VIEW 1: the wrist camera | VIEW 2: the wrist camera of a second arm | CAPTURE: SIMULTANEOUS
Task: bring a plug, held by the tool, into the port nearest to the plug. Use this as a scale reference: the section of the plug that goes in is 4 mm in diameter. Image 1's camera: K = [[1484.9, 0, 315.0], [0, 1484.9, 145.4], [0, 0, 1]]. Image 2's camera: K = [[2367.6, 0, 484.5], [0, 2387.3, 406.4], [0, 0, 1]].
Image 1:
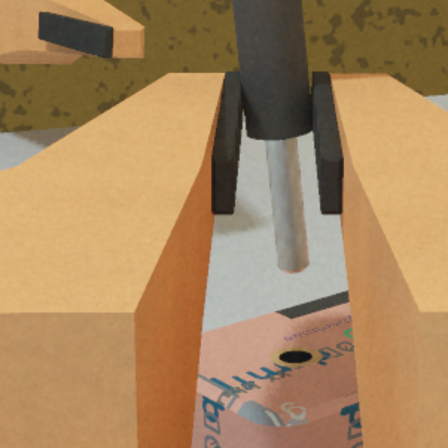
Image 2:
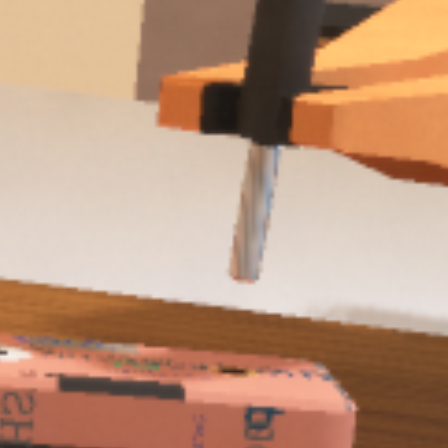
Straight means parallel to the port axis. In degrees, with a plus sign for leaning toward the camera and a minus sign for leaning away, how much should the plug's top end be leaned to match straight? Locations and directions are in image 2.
-2°

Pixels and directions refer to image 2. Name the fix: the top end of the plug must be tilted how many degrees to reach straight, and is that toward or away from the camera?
2 degrees away from the camera

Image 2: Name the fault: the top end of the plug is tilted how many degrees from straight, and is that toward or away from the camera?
2 degrees toward the camera

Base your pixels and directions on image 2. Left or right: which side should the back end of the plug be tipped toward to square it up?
Left
